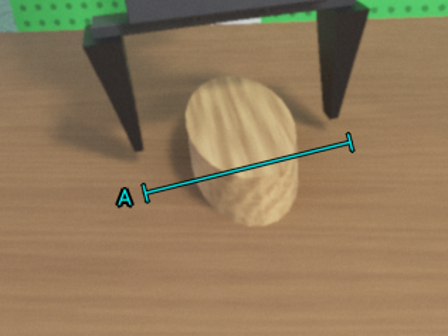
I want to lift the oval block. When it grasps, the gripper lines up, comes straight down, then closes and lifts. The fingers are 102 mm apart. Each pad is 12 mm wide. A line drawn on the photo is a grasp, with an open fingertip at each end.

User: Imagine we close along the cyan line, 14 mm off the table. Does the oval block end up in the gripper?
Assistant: Yes.
